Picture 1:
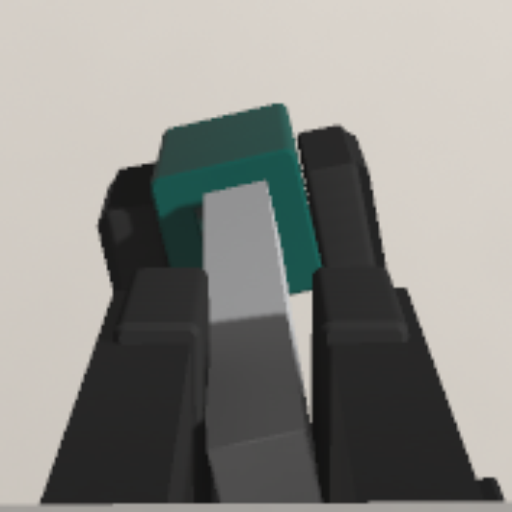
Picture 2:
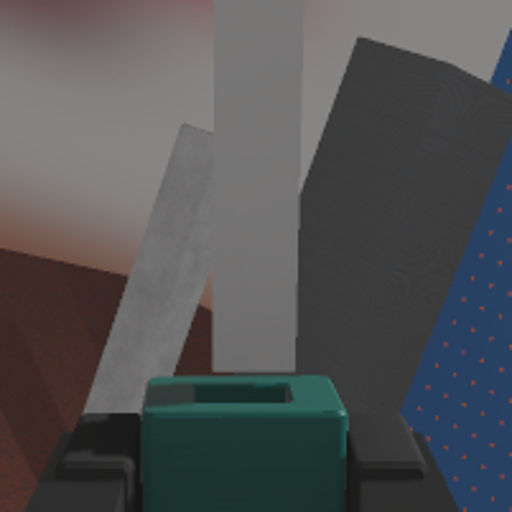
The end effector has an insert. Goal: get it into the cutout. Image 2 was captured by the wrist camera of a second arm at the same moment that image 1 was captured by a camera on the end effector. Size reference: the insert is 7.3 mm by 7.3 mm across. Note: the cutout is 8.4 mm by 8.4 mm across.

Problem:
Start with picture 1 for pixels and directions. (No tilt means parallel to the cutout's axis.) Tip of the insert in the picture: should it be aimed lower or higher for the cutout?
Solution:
lower

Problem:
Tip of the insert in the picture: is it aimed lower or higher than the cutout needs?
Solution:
higher

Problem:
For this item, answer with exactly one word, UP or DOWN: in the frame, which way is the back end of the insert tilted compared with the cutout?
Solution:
DOWN

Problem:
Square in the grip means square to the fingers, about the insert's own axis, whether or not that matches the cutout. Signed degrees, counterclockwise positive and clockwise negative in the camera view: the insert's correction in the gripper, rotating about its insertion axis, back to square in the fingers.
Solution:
-12.0°

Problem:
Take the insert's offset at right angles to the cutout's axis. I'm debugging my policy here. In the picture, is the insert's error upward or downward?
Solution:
Upward

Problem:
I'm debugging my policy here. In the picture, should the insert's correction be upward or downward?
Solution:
Downward

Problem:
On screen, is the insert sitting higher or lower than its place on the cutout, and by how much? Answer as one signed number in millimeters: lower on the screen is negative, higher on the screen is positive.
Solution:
+3 mm
